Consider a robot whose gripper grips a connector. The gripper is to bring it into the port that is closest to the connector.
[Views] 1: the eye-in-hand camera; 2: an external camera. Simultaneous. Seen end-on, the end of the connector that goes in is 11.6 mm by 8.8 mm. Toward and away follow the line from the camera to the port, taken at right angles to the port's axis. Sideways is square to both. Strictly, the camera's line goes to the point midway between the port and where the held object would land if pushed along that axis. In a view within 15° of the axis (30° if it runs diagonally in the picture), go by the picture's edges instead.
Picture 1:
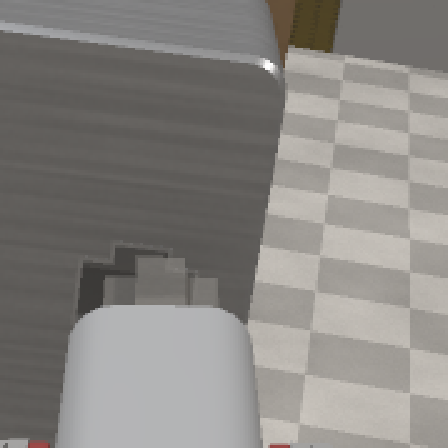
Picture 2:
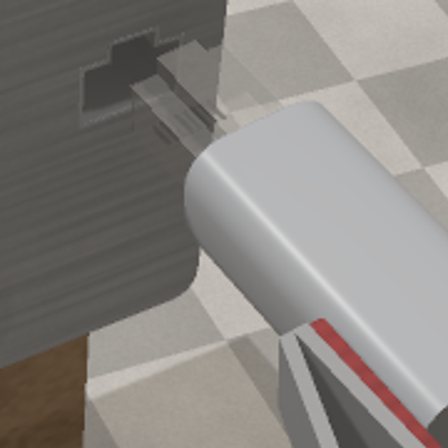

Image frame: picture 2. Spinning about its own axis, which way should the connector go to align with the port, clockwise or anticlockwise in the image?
It should go clockwise.
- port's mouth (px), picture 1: (135, 298)
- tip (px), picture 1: (160, 304)
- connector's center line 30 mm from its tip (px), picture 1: (159, 446)
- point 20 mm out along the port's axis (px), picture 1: (131, 383)
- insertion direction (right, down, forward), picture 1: [0.00, -0.47, 0.88]
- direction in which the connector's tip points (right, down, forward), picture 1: [0.00, -0.47, 0.88]
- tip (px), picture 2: (176, 87)
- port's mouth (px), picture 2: (130, 81)
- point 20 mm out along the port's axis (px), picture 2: (230, 190)
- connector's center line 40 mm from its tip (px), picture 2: (394, 318)
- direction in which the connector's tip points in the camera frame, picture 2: [-0.52, -0.69, 0.50]
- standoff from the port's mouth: 5.2 mm
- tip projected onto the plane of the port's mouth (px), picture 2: (151, 60)
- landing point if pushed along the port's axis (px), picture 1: (160, 284)
